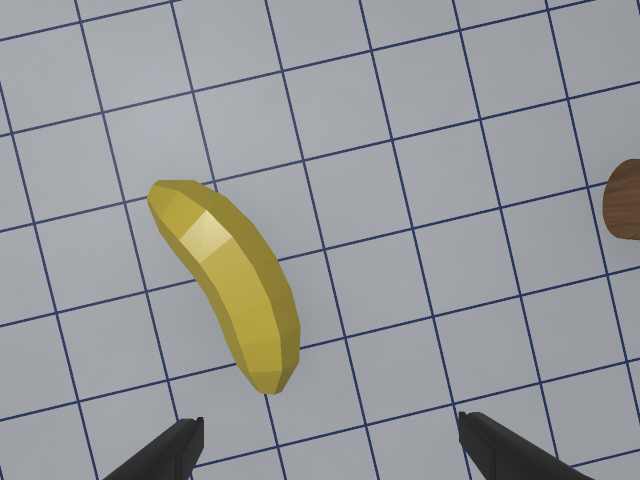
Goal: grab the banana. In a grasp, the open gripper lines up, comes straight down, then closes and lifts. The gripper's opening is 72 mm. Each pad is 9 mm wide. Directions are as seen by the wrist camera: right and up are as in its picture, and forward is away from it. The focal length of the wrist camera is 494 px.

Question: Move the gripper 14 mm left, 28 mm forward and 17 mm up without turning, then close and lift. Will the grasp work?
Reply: No
